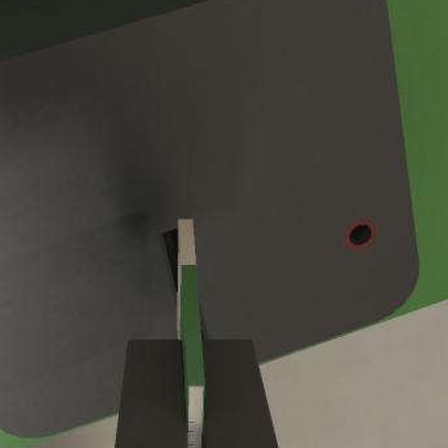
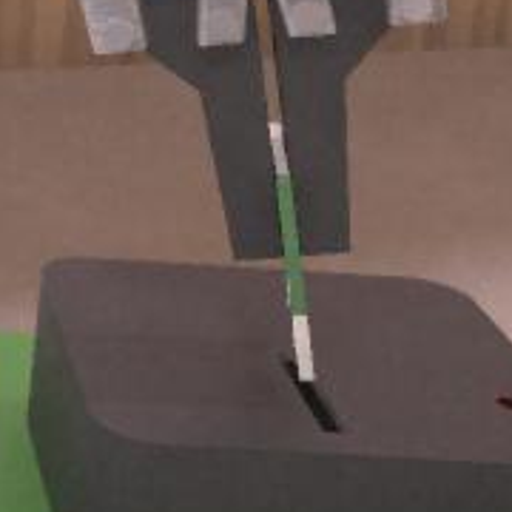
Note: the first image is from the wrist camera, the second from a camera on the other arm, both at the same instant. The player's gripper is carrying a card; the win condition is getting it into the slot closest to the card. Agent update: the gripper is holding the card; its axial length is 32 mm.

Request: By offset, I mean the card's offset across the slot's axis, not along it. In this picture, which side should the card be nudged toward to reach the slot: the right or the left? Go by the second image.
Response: It should be nudged toward the right.

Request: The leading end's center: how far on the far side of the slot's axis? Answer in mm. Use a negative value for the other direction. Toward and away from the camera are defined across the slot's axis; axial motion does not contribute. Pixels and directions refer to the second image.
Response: 6.0

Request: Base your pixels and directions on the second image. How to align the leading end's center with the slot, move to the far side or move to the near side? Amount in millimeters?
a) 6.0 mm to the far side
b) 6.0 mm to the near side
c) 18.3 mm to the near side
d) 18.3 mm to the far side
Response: b

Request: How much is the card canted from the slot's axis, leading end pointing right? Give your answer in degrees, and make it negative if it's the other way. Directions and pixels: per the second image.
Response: 12

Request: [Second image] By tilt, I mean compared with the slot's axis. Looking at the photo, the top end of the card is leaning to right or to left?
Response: left

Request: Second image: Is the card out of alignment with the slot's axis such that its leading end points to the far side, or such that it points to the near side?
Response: far side

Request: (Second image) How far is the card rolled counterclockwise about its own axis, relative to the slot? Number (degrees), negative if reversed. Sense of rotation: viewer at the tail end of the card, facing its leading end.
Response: -12

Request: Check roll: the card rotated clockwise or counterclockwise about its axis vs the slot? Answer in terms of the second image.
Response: clockwise
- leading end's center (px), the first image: (184, 281)
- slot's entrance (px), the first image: (185, 293)
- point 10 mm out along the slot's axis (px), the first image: (202, 335)
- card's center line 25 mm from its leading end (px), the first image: (191, 412)
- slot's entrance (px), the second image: (311, 392)
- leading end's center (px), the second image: (301, 344)
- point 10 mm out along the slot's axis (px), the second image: (319, 330)
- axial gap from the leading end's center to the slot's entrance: 4.8 mm
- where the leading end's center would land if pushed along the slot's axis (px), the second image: (298, 373)
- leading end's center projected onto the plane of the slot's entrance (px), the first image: (176, 262)

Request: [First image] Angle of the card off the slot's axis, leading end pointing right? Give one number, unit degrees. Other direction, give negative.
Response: 13

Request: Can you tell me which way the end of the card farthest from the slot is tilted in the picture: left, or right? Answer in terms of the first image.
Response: Left
